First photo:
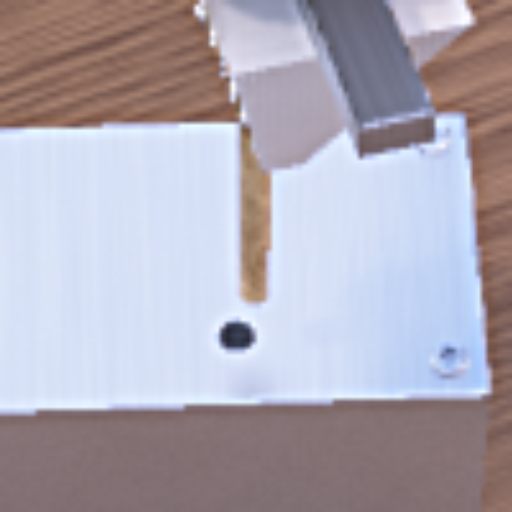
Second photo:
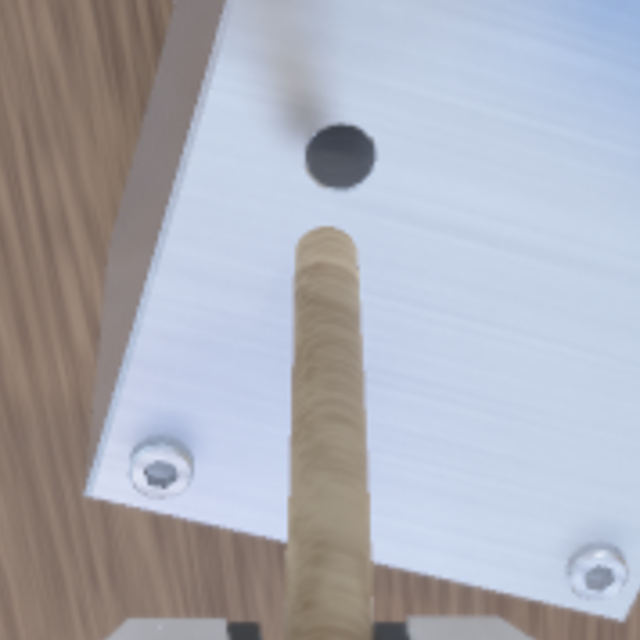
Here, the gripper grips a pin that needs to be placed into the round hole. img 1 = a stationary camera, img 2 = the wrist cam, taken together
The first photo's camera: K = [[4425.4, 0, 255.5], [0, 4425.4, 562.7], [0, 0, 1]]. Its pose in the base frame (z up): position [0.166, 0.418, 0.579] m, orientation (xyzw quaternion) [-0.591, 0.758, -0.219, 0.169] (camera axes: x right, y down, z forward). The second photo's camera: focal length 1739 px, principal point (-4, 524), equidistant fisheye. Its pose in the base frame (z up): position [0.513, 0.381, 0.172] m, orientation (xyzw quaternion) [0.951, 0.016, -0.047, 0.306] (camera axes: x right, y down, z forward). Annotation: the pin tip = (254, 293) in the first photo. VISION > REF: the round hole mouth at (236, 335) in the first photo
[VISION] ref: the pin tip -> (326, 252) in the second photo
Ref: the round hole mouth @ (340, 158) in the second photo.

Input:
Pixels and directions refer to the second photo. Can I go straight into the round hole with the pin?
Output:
No. Tilt the pin's rear end 3.0 degrees right, pivoting on its tip. Shift the pin 2.2 mm right and 1.7 mm to the near side. Then slide it straight in.
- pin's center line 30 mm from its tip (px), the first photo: (254, 177)
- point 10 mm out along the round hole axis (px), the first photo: (236, 295)
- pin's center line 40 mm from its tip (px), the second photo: (329, 588)
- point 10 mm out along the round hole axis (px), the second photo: (351, 213)
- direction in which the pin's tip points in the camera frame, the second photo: [0.16, -0.56, 0.81]
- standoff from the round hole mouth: 12.2 mm
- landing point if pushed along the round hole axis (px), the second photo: (315, 182)
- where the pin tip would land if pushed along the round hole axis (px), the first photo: (253, 341)
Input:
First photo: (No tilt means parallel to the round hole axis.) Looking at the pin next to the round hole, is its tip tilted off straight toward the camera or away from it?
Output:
Its tip is tilted off away from the camera.
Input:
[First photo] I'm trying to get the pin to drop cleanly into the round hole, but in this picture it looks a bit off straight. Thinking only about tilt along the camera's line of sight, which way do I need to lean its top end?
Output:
Away from the camera
